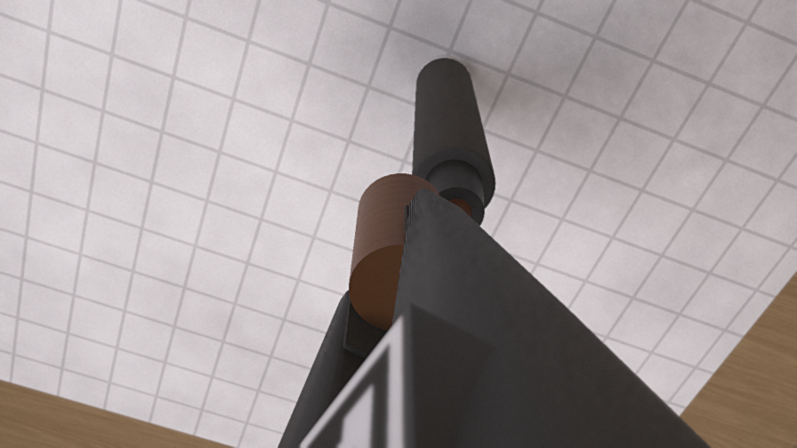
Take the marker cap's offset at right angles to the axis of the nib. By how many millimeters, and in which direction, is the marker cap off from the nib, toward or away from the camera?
9.6 mm toward the camera

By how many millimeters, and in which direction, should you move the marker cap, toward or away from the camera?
9.6 mm away from the camera

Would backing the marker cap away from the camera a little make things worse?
No

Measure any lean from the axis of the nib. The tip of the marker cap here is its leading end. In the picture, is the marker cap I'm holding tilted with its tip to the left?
Yes

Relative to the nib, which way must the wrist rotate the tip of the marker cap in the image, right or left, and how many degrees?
Right, 2.1 degrees

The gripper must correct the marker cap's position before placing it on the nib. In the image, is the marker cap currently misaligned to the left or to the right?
To the left

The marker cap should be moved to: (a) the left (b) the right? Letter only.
b
